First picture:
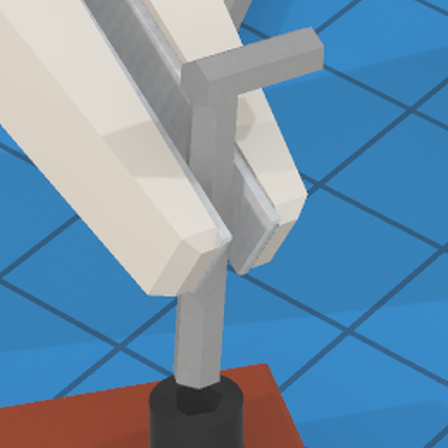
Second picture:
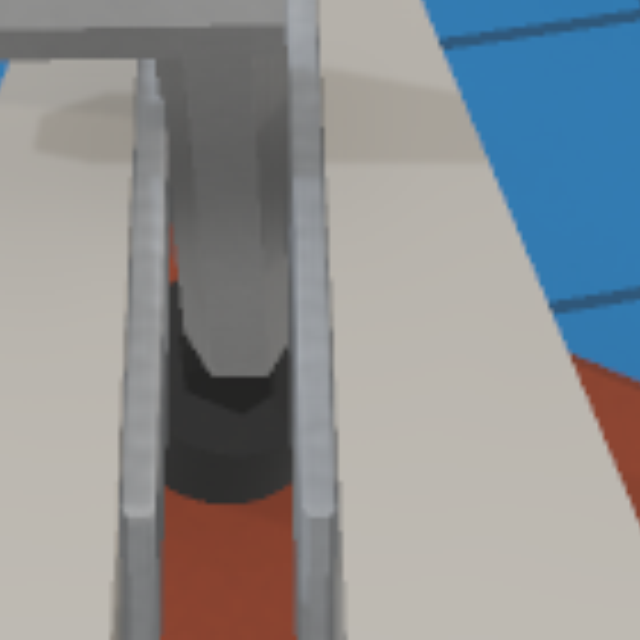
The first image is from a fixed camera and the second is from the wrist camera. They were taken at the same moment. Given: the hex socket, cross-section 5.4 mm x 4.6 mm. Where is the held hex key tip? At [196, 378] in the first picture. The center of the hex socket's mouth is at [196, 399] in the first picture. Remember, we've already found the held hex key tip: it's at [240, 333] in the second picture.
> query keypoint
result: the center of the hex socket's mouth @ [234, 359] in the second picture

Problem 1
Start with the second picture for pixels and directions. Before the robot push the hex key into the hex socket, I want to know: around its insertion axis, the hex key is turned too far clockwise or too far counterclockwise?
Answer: Too far counterclockwise
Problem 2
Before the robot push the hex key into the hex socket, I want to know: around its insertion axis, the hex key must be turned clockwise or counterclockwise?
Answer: Clockwise
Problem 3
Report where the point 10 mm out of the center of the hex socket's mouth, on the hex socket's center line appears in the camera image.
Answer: [255, 261]
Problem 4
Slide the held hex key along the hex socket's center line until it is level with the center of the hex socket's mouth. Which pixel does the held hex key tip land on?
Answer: [235, 357]
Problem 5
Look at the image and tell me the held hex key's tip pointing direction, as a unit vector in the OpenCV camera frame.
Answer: [0.03, 0.44, 0.90]
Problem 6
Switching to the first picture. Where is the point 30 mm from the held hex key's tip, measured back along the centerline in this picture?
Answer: [213, 98]
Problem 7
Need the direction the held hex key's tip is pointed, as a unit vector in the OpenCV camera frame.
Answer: [-0.09, 0.92, 0.39]
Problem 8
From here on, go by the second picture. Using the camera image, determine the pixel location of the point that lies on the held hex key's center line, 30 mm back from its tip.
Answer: [218, 16]
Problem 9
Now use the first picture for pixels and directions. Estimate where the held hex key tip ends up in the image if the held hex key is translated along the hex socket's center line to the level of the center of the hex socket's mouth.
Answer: [196, 399]
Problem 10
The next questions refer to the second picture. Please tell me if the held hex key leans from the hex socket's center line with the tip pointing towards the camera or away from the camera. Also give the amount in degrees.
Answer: away, 4°
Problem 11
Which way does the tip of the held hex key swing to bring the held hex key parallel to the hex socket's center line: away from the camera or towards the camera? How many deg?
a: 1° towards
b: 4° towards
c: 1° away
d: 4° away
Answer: b
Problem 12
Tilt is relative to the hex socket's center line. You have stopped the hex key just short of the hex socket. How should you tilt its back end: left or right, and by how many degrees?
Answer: Right, 6°
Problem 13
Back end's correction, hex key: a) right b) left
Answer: a
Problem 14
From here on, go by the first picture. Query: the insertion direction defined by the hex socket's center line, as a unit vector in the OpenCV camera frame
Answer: [-0.04, 0.88, 0.48]
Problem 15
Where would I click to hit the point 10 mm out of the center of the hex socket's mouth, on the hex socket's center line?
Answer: [195, 314]
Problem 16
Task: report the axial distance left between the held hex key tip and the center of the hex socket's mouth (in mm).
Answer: 2.6 mm
